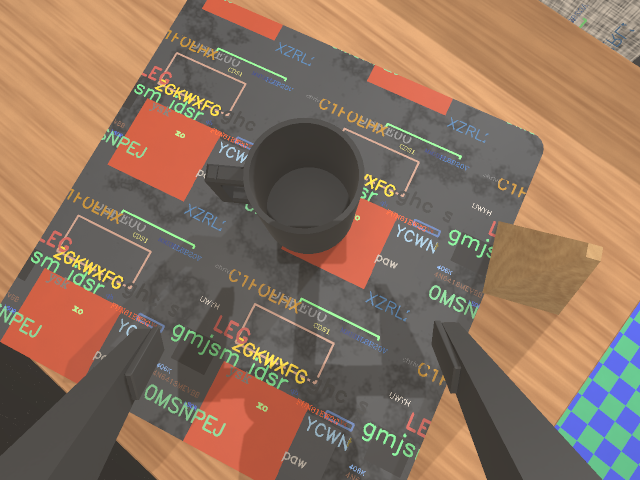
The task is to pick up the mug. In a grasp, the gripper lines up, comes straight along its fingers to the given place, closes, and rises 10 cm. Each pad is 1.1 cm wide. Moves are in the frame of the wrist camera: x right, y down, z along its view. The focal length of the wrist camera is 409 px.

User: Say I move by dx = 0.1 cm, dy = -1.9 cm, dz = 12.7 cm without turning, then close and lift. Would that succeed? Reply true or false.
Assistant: false
